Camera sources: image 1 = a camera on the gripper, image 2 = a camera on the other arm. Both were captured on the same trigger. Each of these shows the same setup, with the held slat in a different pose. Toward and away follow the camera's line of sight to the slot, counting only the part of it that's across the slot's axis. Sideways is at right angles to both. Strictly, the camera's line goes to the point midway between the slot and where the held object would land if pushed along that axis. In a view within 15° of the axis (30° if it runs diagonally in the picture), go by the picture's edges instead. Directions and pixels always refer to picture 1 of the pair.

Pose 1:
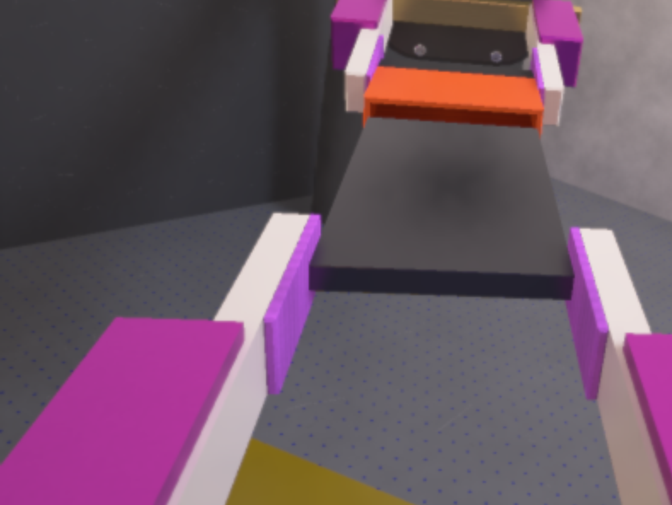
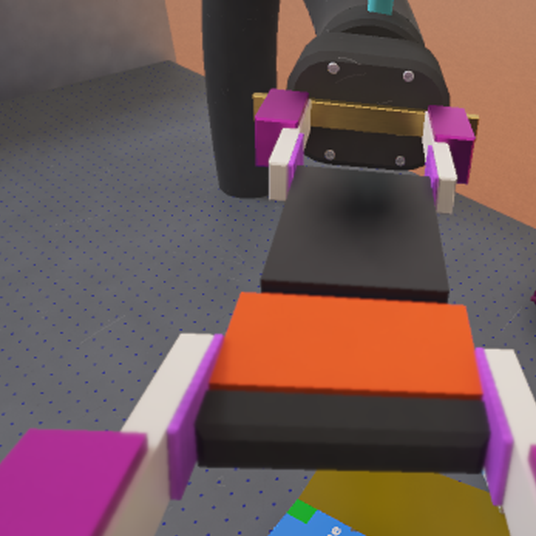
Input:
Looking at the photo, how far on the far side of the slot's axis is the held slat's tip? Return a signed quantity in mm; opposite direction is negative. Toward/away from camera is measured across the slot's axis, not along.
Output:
0.0

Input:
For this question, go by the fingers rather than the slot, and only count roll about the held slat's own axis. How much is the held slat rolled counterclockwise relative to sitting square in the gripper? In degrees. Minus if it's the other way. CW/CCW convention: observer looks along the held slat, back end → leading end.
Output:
0
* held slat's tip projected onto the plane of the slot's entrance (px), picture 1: (454, 119)
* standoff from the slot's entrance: 10.3 mm

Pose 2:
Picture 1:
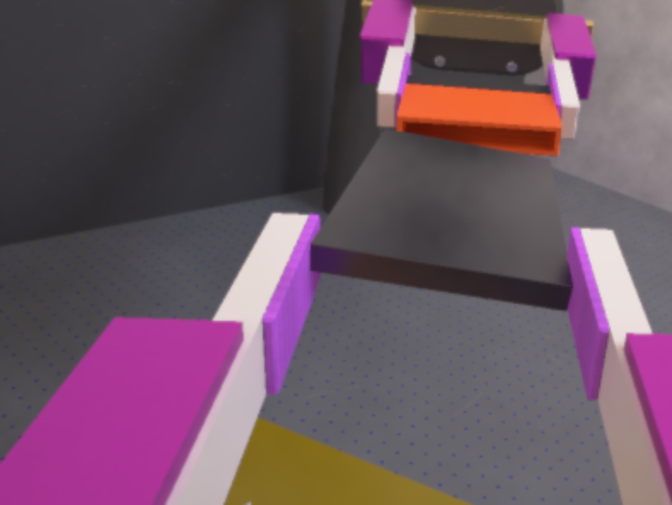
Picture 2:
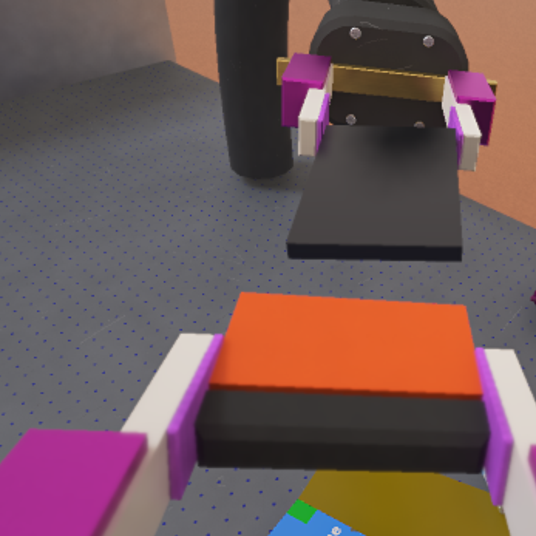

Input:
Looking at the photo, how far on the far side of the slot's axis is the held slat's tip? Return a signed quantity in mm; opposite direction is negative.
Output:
-5.0

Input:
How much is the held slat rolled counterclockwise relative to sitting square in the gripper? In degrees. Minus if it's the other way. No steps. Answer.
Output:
-6
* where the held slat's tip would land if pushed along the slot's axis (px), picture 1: (467, 122)
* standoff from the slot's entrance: 24.8 mm

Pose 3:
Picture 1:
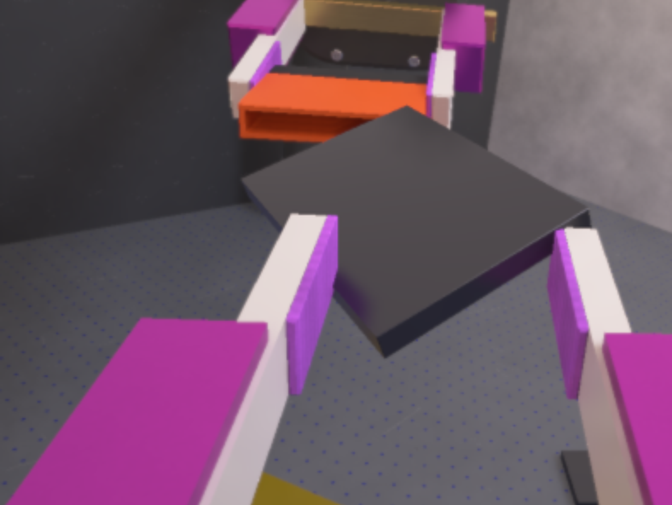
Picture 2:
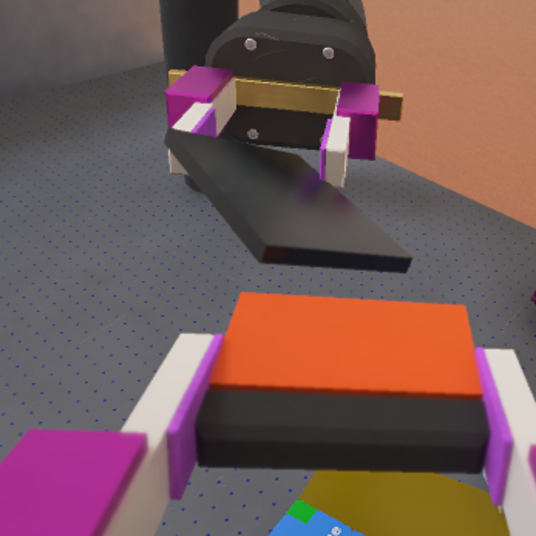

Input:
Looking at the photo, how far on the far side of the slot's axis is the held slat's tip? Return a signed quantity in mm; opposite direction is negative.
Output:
-4.0

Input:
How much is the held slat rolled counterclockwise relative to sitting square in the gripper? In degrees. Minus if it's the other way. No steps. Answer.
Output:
19
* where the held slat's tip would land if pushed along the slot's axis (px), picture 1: (345, 120)
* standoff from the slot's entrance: 23.0 mm
